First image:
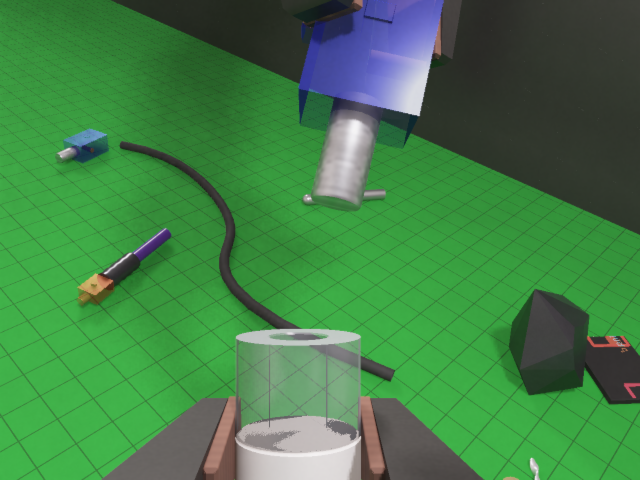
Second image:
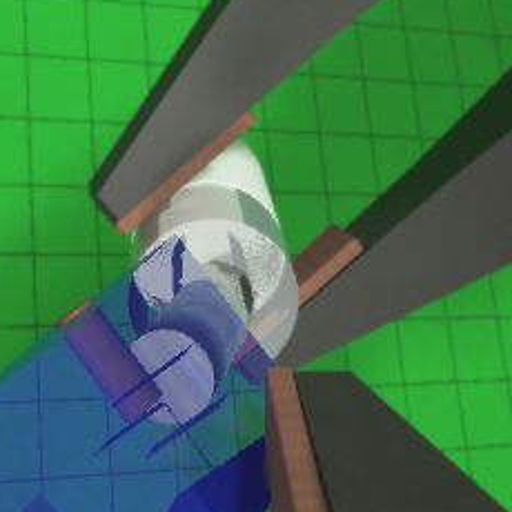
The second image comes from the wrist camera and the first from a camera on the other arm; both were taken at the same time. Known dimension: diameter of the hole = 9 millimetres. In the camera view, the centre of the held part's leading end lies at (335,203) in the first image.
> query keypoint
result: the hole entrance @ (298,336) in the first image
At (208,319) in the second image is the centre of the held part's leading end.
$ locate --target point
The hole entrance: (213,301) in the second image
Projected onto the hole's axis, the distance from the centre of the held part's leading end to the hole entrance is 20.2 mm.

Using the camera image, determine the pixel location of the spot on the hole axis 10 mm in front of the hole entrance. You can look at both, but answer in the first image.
(298,271)
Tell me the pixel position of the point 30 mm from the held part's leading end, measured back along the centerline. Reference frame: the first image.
(376,27)
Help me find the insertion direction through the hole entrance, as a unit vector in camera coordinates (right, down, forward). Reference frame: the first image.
[0.00, 1.00, -0.04]
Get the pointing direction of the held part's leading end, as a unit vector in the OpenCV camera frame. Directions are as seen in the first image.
[-0.23, 0.96, -0.18]
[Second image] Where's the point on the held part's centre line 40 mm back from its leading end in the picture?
(80,498)
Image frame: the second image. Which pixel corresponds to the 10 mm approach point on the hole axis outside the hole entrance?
(218,336)
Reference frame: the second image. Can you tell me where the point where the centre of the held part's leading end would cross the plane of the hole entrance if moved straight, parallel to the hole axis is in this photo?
(200,249)
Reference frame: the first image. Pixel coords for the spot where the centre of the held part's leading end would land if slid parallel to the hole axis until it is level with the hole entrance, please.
(335,338)
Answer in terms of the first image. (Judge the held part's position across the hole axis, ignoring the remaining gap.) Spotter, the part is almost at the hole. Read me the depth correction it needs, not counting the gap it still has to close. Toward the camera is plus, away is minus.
-2.8 mm
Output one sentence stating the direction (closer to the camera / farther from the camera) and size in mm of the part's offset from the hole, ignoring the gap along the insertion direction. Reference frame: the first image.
The part is 2.8 mm closer to the camera.
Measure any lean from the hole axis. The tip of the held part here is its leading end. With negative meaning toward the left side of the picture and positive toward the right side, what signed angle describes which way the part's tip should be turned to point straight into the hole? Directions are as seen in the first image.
+13.2°
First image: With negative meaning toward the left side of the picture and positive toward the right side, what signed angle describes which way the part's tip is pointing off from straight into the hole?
-13.2°
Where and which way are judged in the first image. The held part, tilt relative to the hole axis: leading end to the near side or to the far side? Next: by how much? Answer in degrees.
Near side, 8.1°
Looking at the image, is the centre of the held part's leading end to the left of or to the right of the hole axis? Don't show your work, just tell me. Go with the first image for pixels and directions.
Right
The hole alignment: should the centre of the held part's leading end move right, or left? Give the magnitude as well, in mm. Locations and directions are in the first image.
Left, 5.6 mm
